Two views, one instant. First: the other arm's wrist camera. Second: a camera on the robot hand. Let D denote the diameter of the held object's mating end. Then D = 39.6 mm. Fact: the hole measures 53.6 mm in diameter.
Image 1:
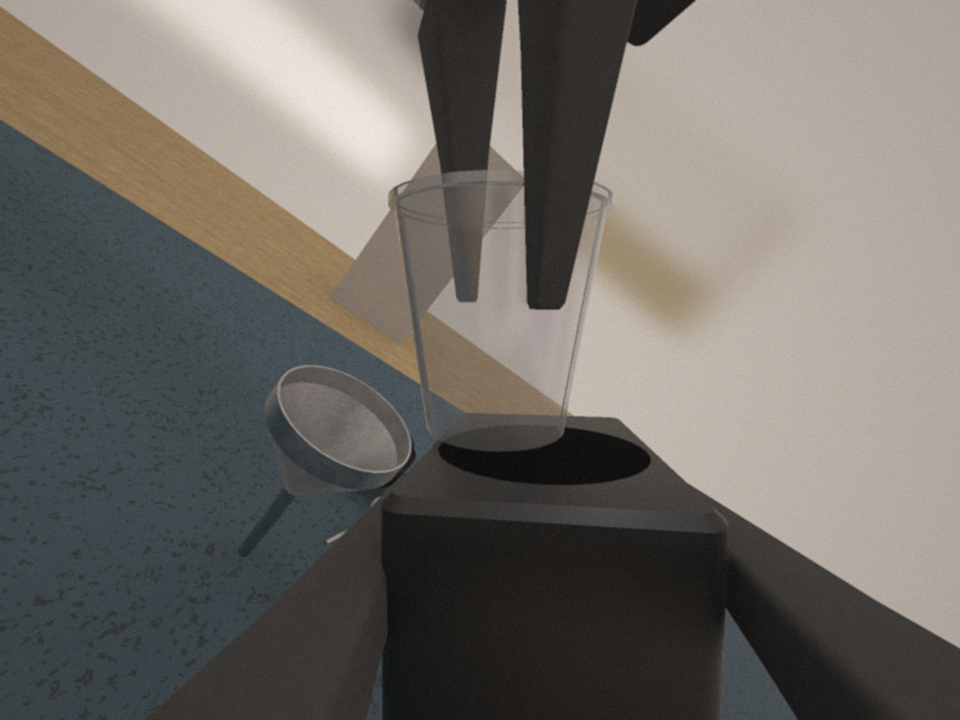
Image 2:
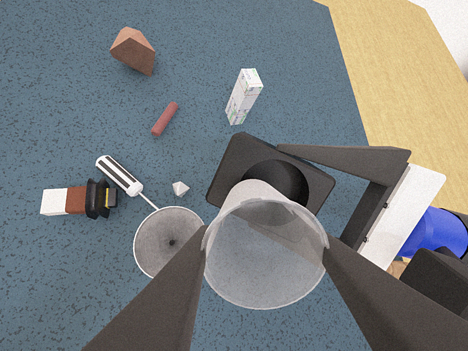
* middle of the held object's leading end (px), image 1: (494,424)
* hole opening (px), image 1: (540,447)
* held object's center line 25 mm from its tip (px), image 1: (496,340)
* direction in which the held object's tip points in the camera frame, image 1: [-0.02, 0.99, 0.16]
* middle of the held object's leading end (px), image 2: (252,203)
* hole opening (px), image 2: (272,194)
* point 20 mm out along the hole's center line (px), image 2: (275,204)
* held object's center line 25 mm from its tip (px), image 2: (255,219)
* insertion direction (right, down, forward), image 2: [0.10, -0.23, 0.97]
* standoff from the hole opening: 3.2 mm
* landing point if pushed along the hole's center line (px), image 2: (252,202)
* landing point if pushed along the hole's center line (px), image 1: (494,435)

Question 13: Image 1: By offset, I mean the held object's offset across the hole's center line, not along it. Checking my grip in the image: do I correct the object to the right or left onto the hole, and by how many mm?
Right, 12.6 mm

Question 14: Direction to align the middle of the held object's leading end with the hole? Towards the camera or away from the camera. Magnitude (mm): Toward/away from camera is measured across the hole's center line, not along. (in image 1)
11.4 mm towards

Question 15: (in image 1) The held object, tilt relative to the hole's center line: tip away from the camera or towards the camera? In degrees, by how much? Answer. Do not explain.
6 degrees away

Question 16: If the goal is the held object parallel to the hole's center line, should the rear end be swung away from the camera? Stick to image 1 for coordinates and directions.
yes

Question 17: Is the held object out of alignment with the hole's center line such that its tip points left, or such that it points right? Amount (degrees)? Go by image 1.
1 degree left

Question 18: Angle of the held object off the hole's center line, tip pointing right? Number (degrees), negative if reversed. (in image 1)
-1

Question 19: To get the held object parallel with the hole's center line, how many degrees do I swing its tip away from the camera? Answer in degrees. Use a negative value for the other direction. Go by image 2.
2

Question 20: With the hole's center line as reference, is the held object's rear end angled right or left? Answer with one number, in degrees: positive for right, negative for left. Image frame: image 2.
6

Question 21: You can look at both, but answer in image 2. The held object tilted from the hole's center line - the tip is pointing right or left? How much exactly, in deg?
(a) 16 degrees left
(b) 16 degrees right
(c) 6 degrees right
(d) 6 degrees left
d
